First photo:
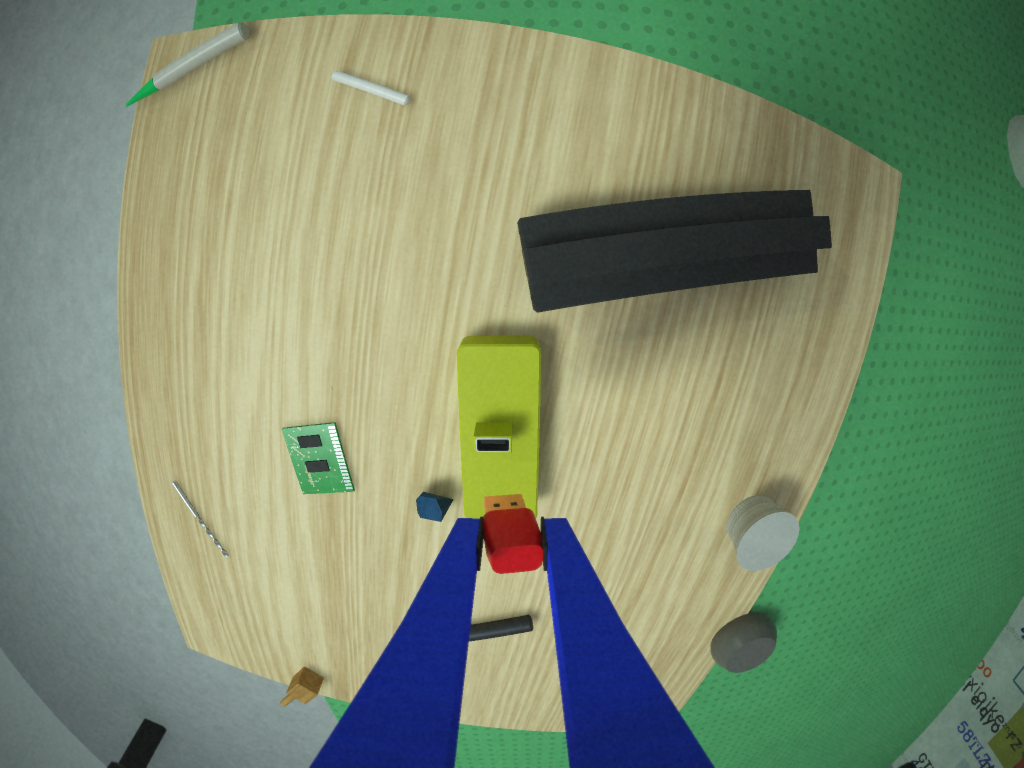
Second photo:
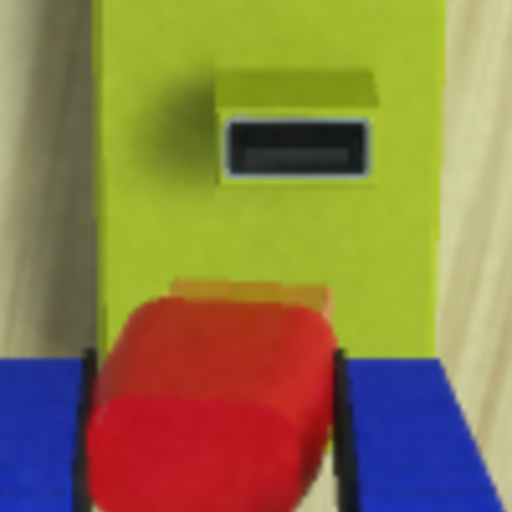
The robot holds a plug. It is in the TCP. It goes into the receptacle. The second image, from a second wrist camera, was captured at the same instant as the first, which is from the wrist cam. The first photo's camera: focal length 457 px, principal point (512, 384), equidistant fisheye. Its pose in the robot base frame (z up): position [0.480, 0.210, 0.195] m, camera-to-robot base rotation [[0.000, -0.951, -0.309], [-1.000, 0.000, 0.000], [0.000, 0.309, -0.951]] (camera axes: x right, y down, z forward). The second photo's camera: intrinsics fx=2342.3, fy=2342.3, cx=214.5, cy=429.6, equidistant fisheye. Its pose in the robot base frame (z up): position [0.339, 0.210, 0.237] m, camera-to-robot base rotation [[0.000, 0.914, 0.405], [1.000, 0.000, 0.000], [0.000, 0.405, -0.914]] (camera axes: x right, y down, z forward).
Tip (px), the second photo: (252, 308)
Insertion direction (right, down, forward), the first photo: [0.00, -0.31, 0.95]
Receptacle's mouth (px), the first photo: (492, 445)
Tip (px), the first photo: (502, 500)

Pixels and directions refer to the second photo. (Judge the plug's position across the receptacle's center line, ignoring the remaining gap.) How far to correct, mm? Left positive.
-4.7 mm

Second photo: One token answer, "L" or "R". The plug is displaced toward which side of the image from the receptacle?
L

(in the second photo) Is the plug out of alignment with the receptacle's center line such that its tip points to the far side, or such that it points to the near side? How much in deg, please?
Far side, 1°
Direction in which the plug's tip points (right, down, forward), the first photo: [-0.15, -0.31, 0.94]
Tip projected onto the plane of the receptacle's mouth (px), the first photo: (504, 444)
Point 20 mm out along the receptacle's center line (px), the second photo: (305, 218)
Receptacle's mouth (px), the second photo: (297, 148)
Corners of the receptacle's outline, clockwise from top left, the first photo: (476, 439), (508, 439), (508, 450), (477, 450)
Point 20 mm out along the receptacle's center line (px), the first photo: (490, 469)
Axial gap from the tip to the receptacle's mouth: 41.0 mm
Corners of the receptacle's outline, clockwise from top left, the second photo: (228, 121), (366, 122), (365, 175), (228, 174)

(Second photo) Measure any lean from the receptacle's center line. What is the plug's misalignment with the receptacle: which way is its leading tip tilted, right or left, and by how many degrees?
Right, 8 degrees

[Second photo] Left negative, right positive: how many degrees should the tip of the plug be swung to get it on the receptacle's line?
-8°
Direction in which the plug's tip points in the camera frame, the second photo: [0.15, -0.39, 0.91]
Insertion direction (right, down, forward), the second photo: [0.00, -0.40, 0.91]
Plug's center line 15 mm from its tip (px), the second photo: (224, 382)
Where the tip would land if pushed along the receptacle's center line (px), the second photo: (246, 149)

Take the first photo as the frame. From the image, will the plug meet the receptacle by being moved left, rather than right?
Yes

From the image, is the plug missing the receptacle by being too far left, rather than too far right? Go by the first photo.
No

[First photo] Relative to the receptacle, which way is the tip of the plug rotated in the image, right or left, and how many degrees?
Left, 8 degrees

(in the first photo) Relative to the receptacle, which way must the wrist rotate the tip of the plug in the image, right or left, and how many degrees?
Right, 8 degrees
